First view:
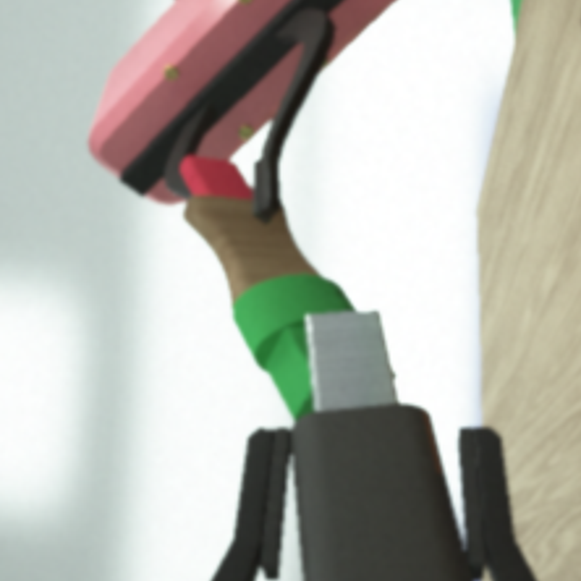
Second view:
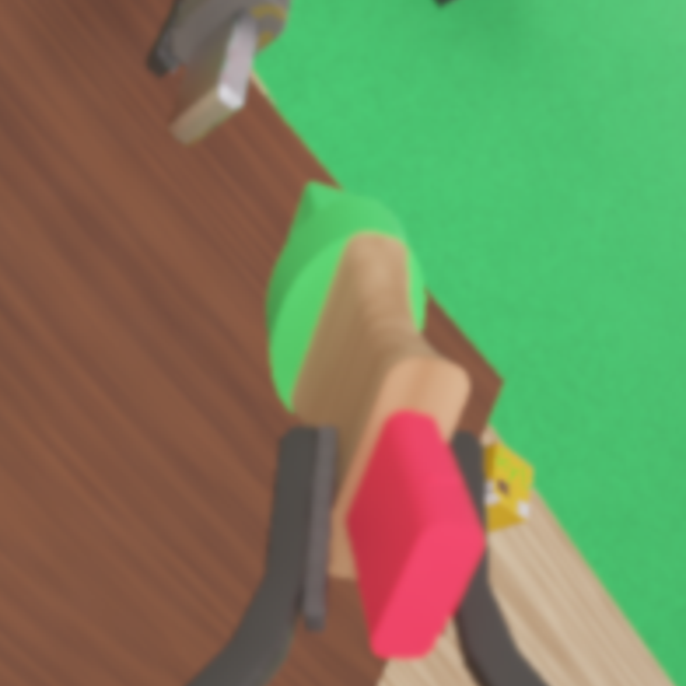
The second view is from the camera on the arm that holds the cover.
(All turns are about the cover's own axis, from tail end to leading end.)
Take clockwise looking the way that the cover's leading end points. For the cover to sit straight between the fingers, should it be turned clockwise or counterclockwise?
Counterclockwise
